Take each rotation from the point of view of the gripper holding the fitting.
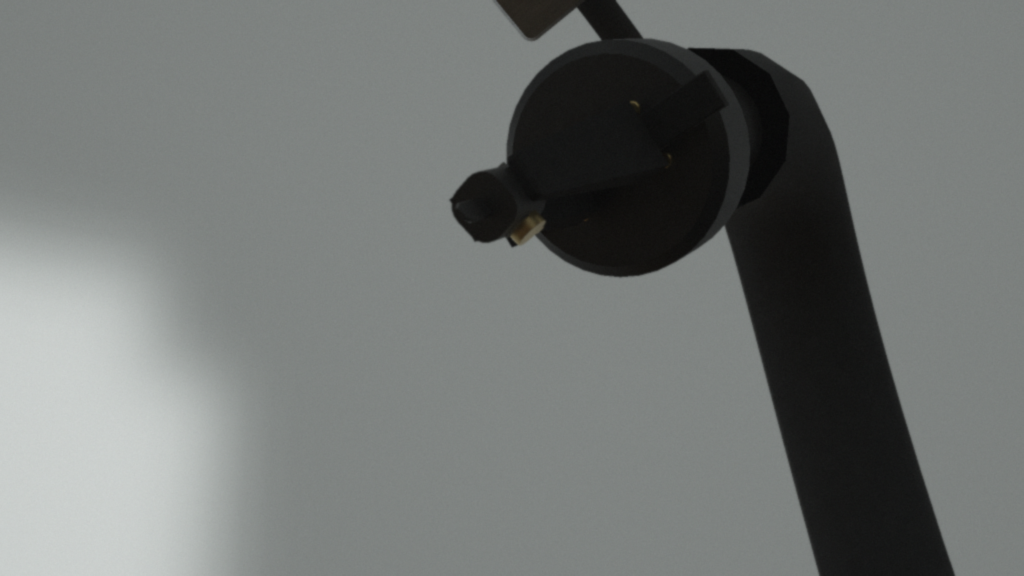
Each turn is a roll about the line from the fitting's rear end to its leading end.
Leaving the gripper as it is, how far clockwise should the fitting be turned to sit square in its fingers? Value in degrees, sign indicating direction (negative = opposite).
-13
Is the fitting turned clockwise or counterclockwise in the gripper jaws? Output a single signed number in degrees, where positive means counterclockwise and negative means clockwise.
-13
